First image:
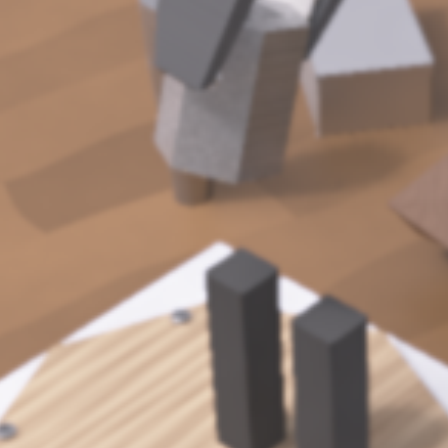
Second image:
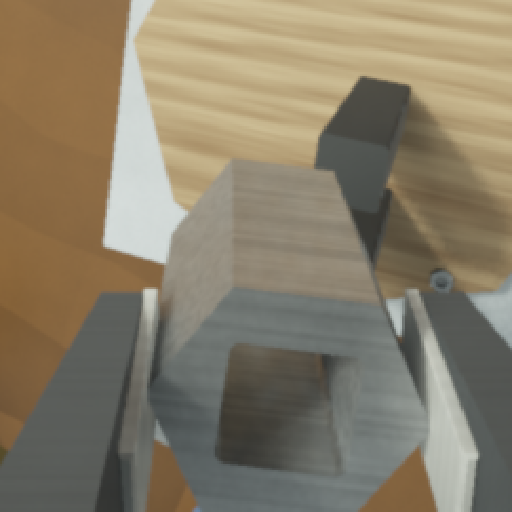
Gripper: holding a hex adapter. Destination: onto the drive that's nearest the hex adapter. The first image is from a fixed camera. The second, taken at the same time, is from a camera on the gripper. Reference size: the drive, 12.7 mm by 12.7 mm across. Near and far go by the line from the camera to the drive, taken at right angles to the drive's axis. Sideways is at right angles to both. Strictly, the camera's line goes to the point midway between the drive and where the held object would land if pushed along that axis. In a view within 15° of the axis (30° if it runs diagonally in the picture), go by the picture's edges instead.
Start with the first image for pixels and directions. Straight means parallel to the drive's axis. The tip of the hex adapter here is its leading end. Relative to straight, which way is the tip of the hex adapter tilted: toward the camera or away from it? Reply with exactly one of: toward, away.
toward

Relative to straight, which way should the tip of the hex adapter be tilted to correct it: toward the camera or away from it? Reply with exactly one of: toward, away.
away

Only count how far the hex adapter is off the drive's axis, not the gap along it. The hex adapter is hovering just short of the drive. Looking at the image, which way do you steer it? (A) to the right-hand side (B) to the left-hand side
A

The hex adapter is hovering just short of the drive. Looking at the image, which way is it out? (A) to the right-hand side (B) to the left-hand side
B

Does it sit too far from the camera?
No.

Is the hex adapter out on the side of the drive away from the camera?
No

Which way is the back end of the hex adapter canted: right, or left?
It's canted right.

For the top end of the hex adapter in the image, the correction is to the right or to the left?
left
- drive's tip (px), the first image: (241, 269)
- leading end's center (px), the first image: (217, 158)
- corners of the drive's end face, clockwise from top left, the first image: (201, 271), (241, 246), (281, 268), (241, 294)
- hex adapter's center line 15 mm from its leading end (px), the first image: (229, 92)
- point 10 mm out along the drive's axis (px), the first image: (239, 233)
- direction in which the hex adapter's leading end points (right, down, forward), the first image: [-0.20, 0.89, 0.40]
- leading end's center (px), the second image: (270, 245)
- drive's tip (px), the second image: (348, 172)
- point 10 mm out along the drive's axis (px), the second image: (339, 192)
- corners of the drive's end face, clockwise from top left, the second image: (319, 131), (389, 147), (377, 214), (309, 196)
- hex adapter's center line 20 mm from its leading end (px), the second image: (279, 329)
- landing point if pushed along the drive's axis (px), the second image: (317, 169)
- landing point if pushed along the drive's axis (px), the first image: (226, 282)

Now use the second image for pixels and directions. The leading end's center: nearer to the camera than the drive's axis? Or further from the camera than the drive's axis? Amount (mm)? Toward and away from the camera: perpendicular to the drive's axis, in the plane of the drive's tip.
3 mm further

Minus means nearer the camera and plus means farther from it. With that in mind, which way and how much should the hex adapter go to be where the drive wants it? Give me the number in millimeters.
-3 mm
